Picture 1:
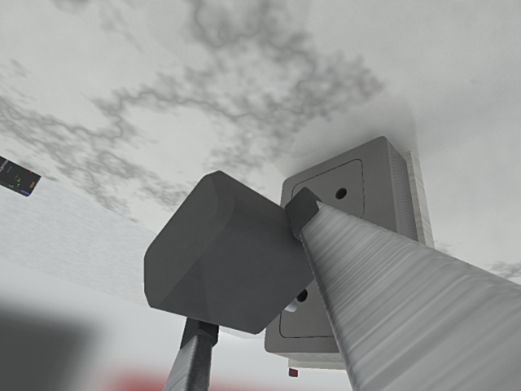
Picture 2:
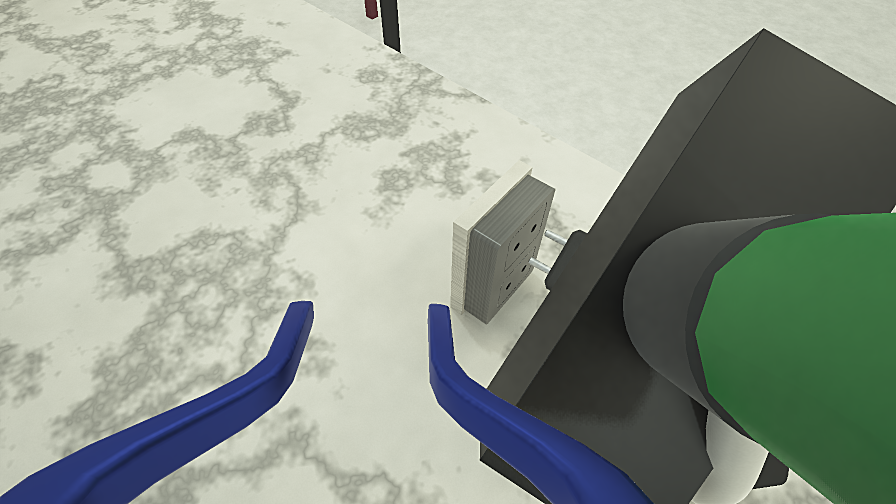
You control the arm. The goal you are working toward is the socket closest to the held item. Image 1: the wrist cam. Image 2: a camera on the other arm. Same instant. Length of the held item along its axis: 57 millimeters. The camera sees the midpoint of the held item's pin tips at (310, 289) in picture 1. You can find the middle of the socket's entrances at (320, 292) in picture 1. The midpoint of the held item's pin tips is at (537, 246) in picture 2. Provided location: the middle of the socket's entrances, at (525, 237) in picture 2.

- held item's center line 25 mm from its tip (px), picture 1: (262, 268)
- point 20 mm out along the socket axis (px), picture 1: (287, 275)
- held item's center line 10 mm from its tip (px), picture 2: (552, 254)
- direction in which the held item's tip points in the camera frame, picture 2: [-0.79, -0.47, 0.39]
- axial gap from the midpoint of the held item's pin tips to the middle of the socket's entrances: 10.2 mm
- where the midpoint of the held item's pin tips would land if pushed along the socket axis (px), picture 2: (523, 237)
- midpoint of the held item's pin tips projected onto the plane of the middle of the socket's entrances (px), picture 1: (326, 297)

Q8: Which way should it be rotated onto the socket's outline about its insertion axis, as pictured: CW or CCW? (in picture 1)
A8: CW

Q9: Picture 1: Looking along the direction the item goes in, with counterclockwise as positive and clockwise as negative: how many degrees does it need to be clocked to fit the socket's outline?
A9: -34°

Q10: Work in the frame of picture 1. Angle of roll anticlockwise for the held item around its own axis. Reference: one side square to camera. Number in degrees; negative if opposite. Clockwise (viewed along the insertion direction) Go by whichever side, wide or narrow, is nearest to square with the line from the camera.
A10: -31

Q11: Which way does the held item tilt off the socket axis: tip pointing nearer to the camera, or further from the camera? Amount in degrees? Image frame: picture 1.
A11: 0°

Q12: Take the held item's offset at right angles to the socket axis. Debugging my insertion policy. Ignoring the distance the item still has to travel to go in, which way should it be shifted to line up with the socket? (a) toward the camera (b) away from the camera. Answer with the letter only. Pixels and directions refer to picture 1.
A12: b

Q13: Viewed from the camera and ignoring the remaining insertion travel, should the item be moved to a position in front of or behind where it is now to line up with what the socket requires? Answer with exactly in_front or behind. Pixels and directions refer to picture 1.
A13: behind
